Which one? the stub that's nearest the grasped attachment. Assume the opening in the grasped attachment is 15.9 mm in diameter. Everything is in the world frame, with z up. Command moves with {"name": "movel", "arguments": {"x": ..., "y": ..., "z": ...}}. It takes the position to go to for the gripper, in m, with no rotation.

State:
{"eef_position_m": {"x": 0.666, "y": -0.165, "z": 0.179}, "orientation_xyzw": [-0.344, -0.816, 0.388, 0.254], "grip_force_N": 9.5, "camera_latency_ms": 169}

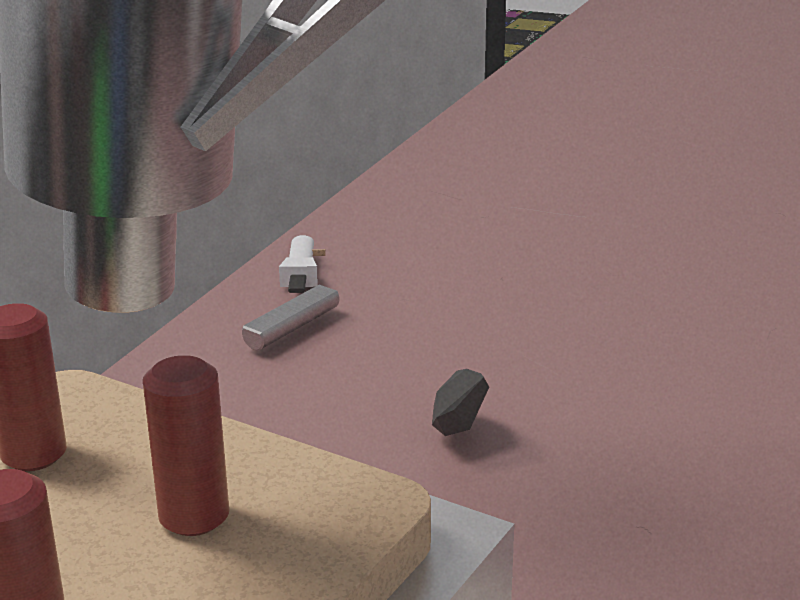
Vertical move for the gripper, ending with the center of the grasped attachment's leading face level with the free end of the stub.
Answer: {"name": "movel", "arguments": {"x": 0.666, "y": -0.165, "z": 0.161}}
